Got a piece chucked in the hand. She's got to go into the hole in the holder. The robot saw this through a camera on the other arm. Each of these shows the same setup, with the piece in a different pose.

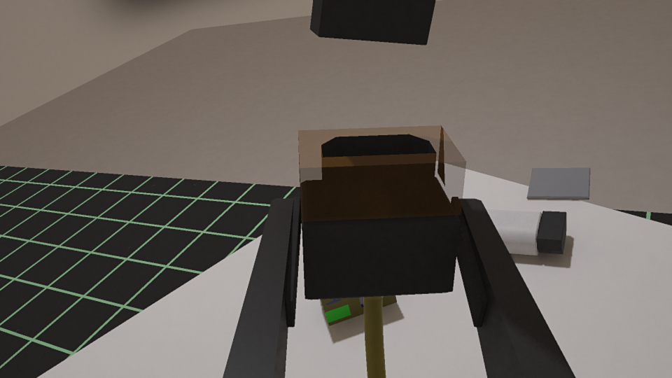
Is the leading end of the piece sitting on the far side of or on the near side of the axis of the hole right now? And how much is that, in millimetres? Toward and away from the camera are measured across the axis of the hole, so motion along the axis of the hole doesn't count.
Far side, 6.6 mm
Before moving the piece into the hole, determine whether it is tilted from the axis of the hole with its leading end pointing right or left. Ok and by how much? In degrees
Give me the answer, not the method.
Left, 8°
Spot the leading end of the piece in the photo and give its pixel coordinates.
[365, 35]

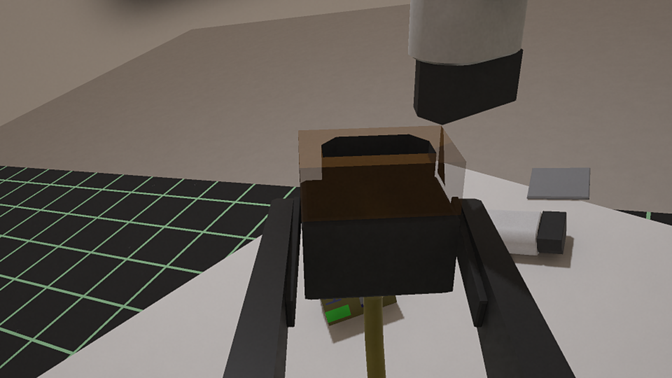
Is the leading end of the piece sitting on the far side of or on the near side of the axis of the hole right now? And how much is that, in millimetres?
Far side, 3.4 mm
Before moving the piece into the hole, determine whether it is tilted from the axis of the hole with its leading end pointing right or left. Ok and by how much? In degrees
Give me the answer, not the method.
0°
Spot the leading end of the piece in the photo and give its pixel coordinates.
[459, 106]

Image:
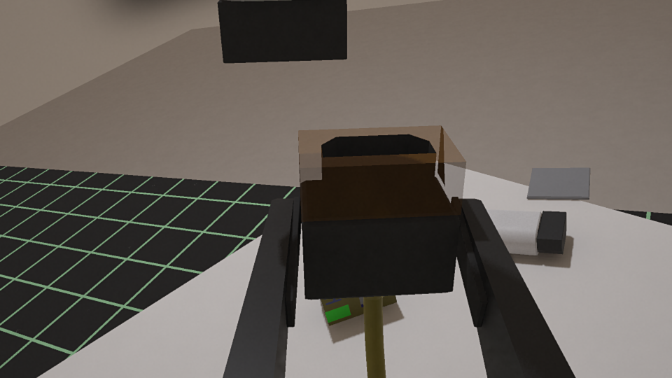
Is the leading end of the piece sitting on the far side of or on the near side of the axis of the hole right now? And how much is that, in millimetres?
Near side, 1.0 mm
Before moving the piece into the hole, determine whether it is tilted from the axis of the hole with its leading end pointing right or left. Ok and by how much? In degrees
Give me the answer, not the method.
0°
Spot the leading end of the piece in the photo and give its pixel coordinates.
[285, 56]

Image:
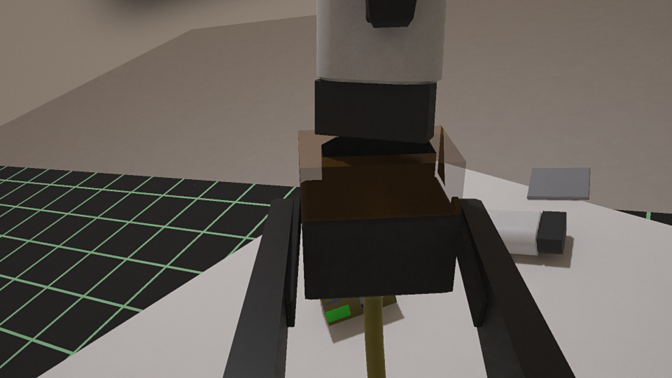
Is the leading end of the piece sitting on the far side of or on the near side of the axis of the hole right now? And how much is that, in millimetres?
Near side, 2.8 mm
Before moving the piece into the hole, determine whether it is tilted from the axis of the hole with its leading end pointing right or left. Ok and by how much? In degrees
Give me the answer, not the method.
0°
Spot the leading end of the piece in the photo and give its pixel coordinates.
[376, 134]
